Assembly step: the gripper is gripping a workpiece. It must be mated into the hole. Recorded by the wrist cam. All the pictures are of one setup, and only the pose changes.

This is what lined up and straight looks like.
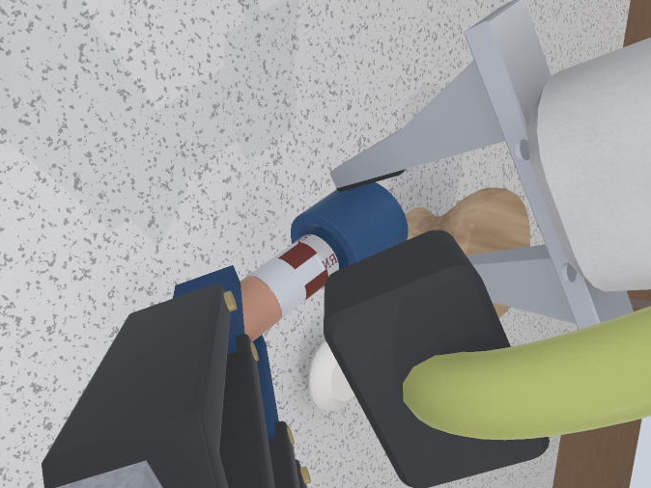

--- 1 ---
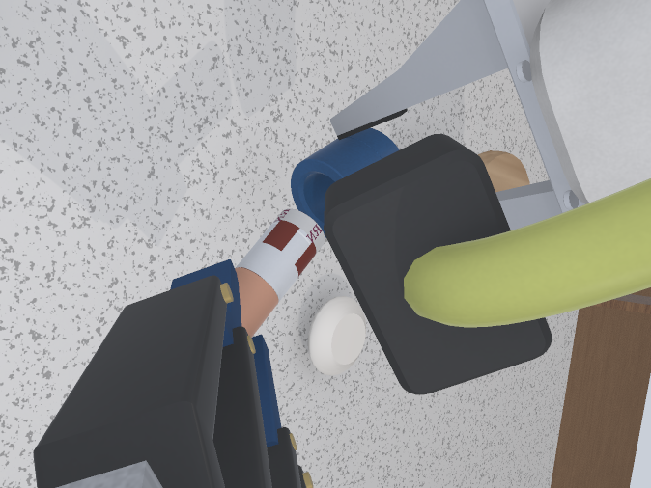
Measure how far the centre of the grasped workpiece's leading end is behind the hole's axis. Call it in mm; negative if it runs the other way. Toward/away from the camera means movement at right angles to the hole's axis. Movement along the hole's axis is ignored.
1.7
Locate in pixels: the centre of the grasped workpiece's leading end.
[302, 227]
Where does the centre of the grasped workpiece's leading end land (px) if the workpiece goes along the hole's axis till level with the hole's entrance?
[325, 211]

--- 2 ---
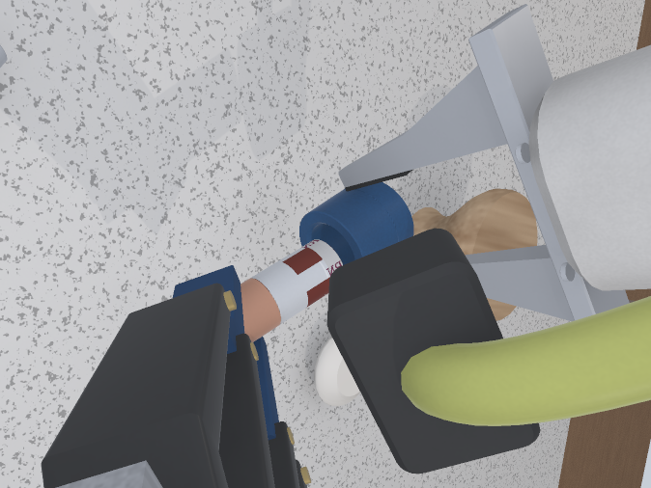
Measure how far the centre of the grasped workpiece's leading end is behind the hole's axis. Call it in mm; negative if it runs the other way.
-6.4
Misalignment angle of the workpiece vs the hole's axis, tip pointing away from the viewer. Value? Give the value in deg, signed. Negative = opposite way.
-3
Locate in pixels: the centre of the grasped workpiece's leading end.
[327, 262]
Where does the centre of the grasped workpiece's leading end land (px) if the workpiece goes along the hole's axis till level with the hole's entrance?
[342, 251]

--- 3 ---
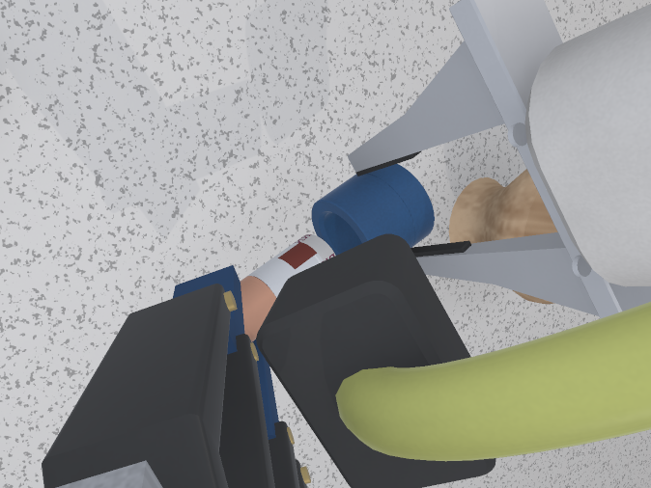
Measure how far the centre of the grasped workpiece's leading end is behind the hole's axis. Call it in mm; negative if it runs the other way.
6.1
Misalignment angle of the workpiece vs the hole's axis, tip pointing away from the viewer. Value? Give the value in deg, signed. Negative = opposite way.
11
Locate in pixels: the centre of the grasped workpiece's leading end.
[319, 256]
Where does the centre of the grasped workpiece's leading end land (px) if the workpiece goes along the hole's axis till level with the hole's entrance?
[335, 245]
